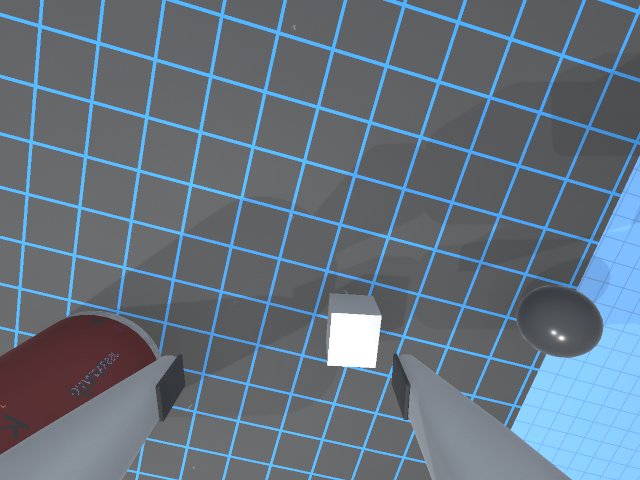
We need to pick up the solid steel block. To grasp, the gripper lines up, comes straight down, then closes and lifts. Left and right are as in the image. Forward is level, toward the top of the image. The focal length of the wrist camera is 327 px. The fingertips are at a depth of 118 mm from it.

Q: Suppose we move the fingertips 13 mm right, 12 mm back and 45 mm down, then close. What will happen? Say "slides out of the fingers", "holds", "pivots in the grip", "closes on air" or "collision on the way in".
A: holds

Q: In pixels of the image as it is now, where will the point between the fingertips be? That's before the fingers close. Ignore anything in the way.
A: (322, 335)

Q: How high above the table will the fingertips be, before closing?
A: 9 mm

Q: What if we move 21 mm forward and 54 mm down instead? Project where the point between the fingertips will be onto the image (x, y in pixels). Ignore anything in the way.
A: (296, 267)

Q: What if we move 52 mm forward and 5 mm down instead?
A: (286, 223)

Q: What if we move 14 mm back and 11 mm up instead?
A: (286, 424)

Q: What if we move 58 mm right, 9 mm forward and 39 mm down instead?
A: (418, 301)
